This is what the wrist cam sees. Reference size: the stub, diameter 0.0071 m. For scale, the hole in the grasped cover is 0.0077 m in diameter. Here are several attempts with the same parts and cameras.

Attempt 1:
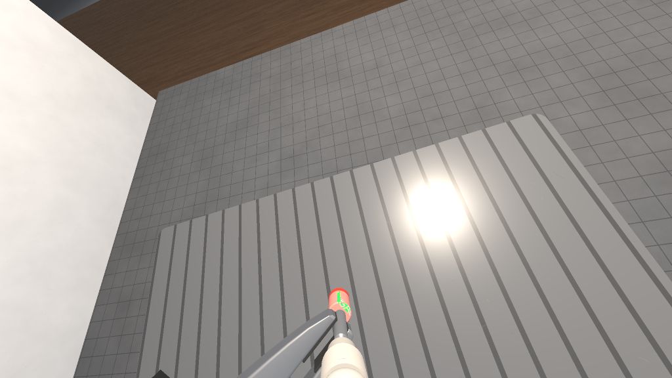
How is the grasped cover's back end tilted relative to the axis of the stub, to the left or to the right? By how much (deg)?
0.8° right
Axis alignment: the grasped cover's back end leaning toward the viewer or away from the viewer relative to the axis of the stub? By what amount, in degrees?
7.5° toward
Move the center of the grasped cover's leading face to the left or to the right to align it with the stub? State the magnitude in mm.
0.0 mm
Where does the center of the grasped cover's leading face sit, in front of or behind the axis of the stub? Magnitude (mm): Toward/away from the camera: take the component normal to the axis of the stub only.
0.0 mm
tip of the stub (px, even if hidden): [341, 342]
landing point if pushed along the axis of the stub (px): [341, 342]
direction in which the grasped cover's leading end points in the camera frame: [-0.02, 0.17, 0.98]

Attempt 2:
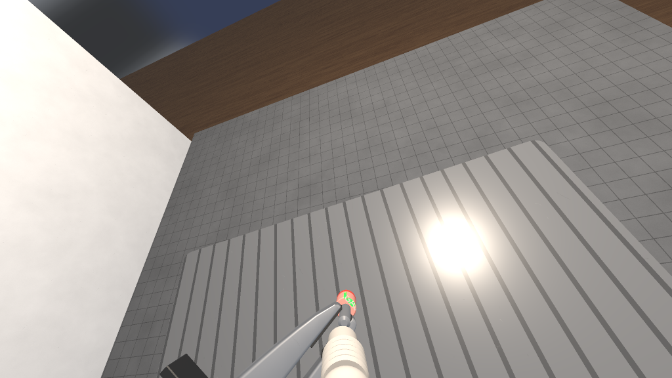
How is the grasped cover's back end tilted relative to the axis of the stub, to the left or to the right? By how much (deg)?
4.9° right
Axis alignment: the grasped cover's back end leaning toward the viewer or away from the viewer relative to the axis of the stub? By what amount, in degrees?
8.4° away
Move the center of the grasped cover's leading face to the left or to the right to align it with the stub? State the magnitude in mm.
0.0 mm
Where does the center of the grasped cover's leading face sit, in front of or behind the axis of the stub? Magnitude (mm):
0.0 mm
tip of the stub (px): [344, 323]
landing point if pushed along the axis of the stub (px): [344, 323]
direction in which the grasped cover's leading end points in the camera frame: [-0.01, 0.04, 1.00]

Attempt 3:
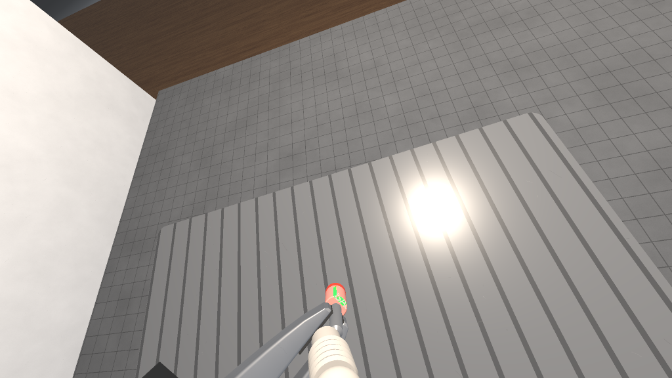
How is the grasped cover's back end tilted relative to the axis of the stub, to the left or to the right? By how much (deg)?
8.7° right
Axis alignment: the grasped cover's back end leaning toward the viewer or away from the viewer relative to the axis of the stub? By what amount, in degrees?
0.2° away
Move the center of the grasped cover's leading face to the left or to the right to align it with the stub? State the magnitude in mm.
4.8 mm right
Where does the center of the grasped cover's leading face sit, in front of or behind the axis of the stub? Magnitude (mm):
2.6 mm in front
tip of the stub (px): [336, 333]
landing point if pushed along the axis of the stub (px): [326, 328]
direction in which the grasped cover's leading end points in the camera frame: [-0.16, 0.04, 0.99]

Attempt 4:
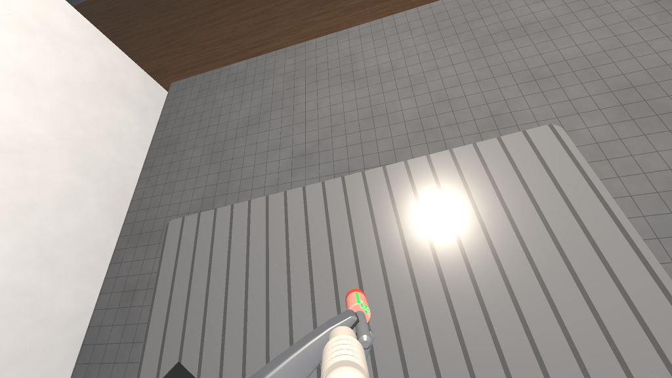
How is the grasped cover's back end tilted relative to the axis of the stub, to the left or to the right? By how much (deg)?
0.0°
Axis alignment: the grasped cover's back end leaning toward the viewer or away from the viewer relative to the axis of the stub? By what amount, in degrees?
0.0°
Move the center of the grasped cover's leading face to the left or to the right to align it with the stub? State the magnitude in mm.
10.7 mm right
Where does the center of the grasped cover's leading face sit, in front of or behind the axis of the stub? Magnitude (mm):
7.3 mm in front
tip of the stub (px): [365, 344]
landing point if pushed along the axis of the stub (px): [342, 332]
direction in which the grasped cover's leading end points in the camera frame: [-0.01, 0.04, 1.00]

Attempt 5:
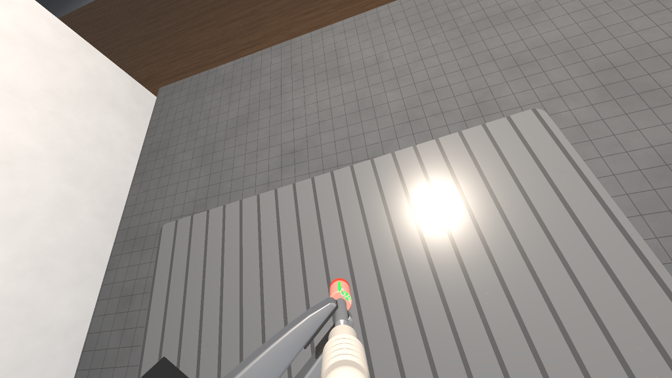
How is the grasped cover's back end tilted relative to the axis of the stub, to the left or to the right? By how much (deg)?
0.1° left
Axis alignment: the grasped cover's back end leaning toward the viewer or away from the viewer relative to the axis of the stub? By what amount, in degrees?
0.7° away
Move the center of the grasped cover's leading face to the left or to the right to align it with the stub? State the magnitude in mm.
0.0 mm
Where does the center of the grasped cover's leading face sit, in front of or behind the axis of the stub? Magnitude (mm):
0.1 mm behind
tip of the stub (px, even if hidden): [342, 328]
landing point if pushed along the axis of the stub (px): [342, 328]
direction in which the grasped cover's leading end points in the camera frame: [-0.01, 0.03, 1.00]

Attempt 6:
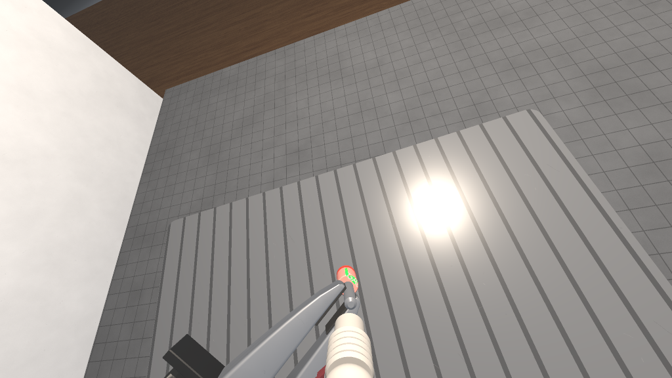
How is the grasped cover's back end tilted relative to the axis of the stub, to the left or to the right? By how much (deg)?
4.8° left
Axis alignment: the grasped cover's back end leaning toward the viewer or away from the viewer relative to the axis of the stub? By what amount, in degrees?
9.1° away
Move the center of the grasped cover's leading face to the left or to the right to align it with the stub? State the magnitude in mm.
2.3 mm right
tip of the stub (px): [350, 304]
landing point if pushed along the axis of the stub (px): [346, 304]
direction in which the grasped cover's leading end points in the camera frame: [0.05, -0.12, 0.99]

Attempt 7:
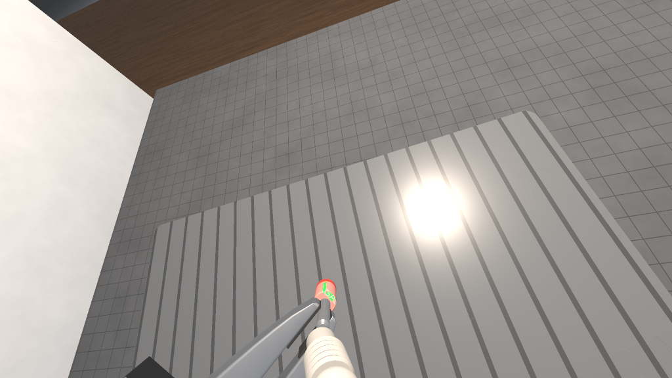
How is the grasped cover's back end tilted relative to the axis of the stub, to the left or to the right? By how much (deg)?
11.3° right
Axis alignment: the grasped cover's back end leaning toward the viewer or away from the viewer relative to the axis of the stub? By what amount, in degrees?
1.2° toward
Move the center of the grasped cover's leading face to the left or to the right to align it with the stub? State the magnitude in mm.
0.3 mm right
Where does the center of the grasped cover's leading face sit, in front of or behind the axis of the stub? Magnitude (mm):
0.0 mm
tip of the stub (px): [322, 327]
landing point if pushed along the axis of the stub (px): [322, 327]
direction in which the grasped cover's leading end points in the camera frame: [-0.21, 0.05, 0.98]

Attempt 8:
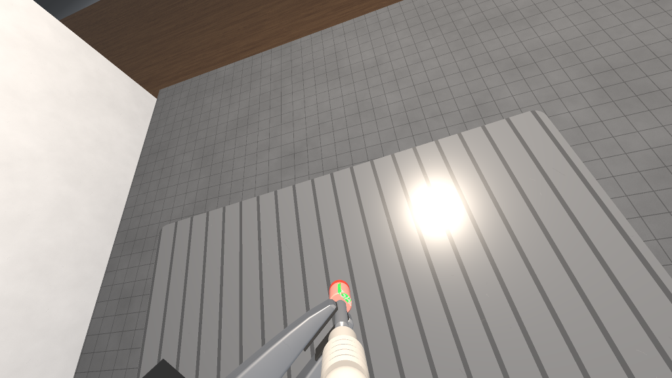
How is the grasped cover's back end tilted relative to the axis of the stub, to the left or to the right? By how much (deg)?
0.0°
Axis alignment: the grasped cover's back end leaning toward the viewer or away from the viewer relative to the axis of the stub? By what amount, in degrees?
0.0°
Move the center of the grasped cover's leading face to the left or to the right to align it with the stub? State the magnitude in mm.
0.0 mm
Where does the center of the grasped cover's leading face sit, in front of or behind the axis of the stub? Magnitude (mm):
0.0 mm
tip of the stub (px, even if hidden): [342, 330]
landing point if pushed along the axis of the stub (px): [342, 330]
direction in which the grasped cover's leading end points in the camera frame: [-0.01, 0.04, 1.00]
